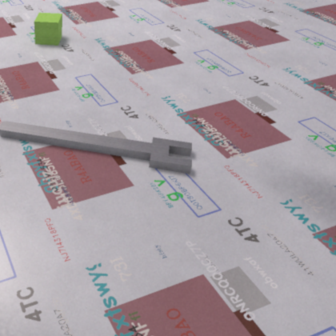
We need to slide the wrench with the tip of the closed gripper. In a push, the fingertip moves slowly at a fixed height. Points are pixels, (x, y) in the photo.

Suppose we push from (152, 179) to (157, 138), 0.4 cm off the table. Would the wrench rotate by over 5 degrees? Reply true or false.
true

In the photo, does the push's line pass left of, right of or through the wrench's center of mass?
Right of it

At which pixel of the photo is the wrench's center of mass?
(99, 143)

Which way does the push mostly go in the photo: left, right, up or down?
up
